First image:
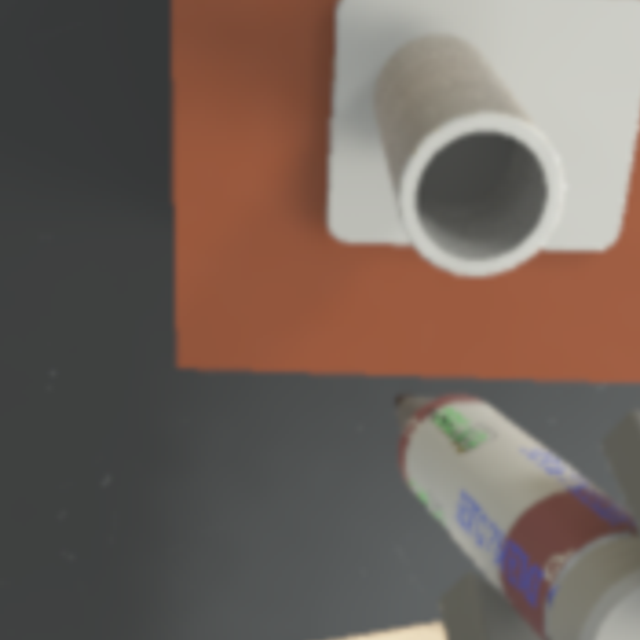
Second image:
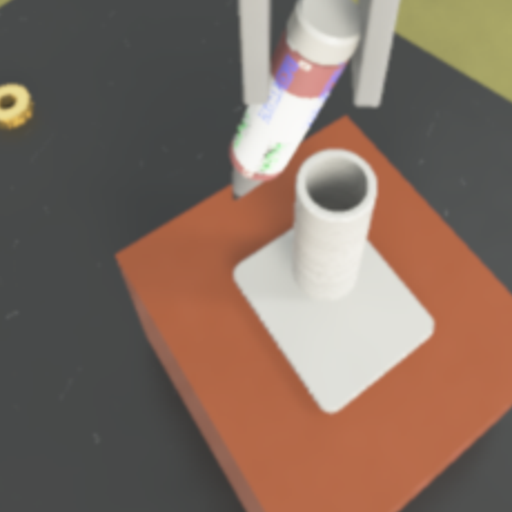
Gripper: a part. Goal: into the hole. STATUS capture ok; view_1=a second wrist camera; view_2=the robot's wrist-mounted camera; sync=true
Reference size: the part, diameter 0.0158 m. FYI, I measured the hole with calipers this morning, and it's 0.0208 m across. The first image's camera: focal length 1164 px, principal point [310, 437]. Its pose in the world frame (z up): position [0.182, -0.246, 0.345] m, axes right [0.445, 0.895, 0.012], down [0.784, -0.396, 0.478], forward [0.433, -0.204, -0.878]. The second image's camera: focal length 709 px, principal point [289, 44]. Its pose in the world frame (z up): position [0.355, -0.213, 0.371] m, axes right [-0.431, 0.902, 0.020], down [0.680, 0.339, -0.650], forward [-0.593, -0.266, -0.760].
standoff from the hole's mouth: 0.0073 m
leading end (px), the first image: [399, 399]
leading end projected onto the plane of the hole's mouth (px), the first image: [396, 380]
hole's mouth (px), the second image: [336, 183]

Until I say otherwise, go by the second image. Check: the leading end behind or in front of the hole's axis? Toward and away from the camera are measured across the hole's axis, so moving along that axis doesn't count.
in front
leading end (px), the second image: [234, 198]
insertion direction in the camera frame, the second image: [-0.02, 0.65, 0.76]
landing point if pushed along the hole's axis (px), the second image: [235, 209]
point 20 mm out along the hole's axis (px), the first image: [501, 240]
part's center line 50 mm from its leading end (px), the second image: [281, 111]

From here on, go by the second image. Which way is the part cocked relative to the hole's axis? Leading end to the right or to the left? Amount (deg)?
left, 16°

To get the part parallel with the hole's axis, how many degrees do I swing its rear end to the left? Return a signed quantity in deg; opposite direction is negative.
16
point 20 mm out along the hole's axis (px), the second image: [341, 150]
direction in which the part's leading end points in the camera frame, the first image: [-0.20, -0.28, 0.94]
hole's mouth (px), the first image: [481, 197]

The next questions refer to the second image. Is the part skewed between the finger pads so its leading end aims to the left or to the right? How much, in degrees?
left, 16°

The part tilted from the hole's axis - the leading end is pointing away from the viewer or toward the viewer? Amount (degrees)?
away, 1°
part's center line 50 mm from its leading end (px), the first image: [510, 504]
